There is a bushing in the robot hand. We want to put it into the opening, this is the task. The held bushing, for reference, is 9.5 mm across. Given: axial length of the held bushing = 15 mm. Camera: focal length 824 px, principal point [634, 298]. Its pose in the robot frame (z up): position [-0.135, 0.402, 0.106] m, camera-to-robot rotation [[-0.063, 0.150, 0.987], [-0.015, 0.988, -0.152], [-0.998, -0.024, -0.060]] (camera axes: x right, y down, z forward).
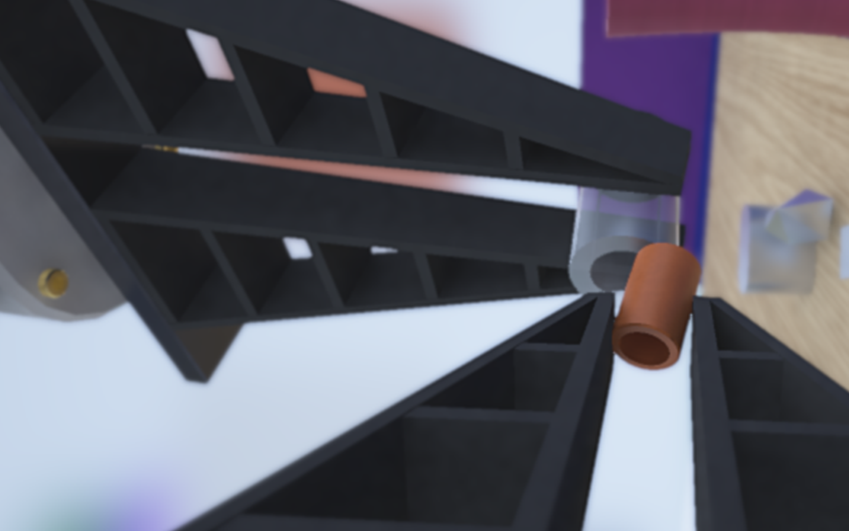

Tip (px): [668, 267]
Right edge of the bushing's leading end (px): [701, 274]
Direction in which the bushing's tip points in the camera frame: [0.24, -0.73, 0.64]
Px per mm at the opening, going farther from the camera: 4.7
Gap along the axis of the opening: 2 mm
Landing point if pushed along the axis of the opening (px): [668, 258]
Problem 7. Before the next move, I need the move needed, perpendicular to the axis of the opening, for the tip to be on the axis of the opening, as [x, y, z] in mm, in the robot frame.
[3.6, 1.7, 6.1]
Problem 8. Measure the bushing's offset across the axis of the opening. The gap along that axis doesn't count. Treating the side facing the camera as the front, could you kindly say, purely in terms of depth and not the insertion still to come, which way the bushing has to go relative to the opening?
Toward the back
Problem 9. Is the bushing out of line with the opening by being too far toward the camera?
Yes
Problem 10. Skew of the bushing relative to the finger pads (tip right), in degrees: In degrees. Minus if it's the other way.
11
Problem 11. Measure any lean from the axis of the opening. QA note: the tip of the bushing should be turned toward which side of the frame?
Left
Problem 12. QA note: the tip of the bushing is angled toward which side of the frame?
Right
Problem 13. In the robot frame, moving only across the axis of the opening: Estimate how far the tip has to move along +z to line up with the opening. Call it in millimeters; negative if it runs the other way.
6
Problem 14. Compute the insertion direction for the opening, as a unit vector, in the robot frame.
[0.52, -0.85, -0.07]
